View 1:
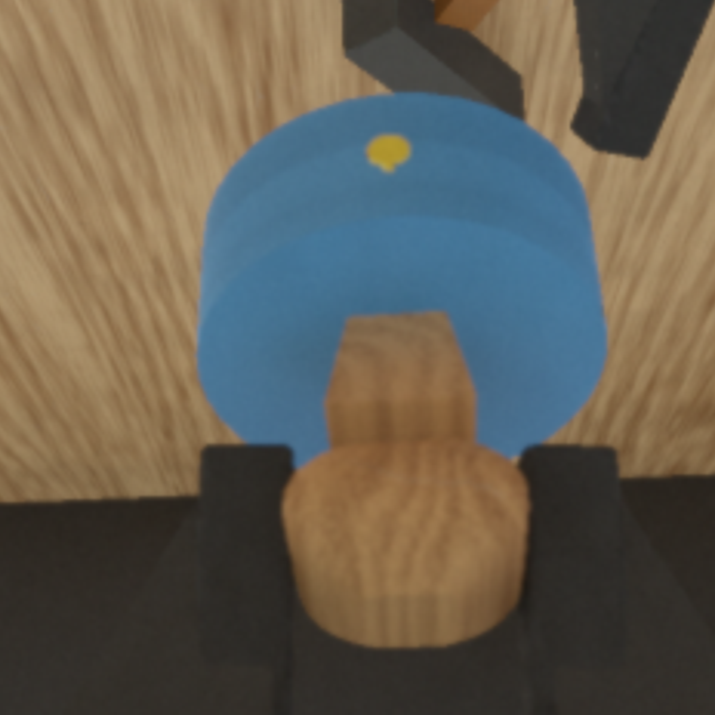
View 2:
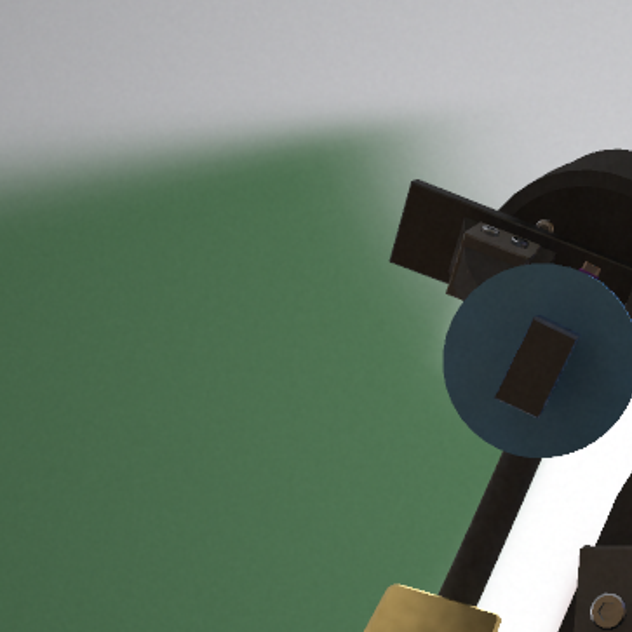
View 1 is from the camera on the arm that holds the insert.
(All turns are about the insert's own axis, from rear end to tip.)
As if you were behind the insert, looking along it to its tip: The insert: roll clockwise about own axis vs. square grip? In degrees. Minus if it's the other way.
-5.4

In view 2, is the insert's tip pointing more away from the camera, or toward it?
toward

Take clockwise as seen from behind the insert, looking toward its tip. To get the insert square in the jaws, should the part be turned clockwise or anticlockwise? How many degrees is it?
clockwise, 5.4 degrees

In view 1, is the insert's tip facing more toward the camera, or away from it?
away
